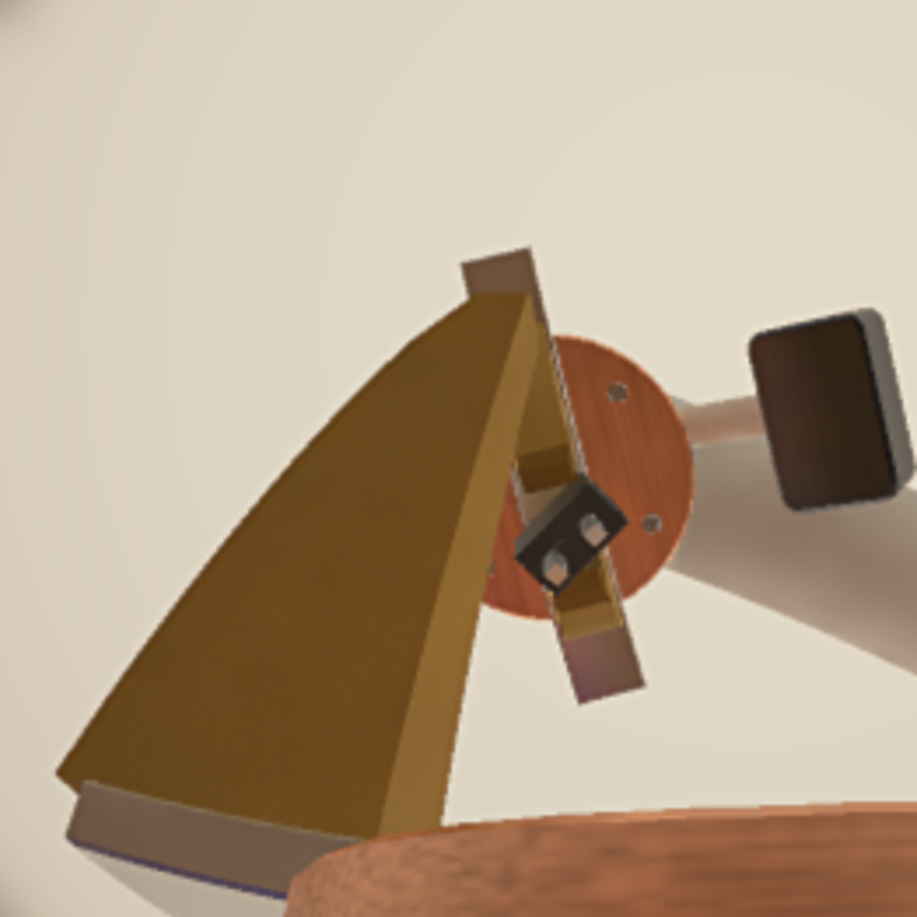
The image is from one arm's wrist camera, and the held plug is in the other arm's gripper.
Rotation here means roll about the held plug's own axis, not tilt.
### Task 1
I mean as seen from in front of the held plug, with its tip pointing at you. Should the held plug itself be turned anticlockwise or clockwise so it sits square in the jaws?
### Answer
clockwise
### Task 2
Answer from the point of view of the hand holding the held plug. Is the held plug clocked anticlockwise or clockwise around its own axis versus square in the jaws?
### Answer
clockwise
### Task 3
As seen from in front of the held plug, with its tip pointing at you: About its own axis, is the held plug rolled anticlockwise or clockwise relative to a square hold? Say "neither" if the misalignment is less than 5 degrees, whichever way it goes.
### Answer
anticlockwise
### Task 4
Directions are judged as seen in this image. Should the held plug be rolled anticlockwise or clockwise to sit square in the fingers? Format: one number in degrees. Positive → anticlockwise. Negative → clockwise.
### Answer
-31.1
